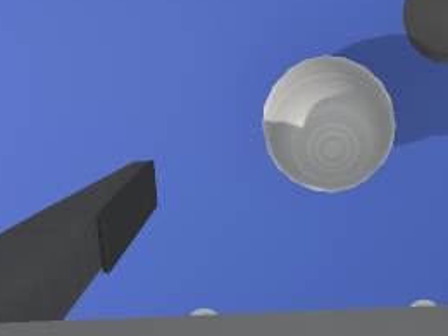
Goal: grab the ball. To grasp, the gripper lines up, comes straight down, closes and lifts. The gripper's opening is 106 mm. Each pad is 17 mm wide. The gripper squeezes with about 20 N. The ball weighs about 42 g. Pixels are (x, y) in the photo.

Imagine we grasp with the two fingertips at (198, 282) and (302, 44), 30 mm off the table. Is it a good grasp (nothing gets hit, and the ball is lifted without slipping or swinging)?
No.
